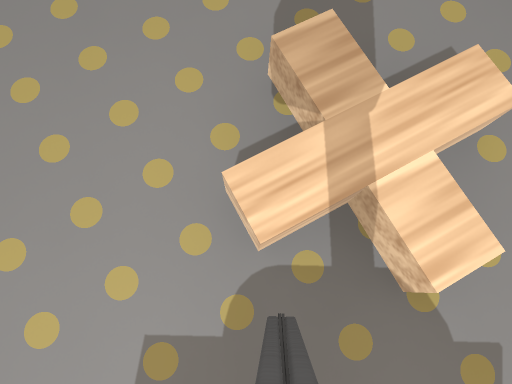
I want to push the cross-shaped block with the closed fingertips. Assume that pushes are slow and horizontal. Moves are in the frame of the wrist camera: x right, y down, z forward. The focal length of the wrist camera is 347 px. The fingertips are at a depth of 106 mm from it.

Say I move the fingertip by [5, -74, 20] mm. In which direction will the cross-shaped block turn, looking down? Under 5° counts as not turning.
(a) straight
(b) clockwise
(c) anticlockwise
b

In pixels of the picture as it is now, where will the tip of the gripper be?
[290, 104]

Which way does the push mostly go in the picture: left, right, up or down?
up

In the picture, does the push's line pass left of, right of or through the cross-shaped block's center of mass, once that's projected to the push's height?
Left of it

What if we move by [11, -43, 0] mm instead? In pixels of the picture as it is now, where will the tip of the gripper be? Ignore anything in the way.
[316, 188]

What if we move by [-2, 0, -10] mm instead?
[275, 345]
